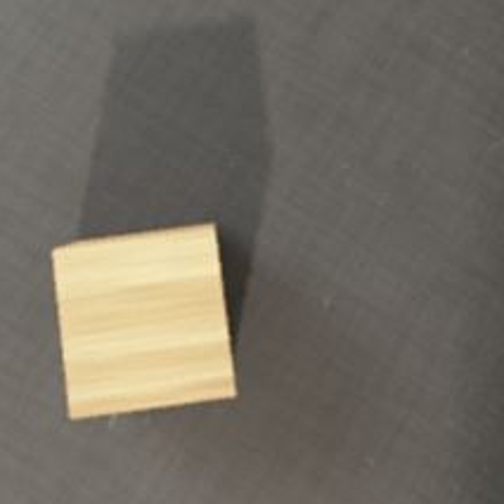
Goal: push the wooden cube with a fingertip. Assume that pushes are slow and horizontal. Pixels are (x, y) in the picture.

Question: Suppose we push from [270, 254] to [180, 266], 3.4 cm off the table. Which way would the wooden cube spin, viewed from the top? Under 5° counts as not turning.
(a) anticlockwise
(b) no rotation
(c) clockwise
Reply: a
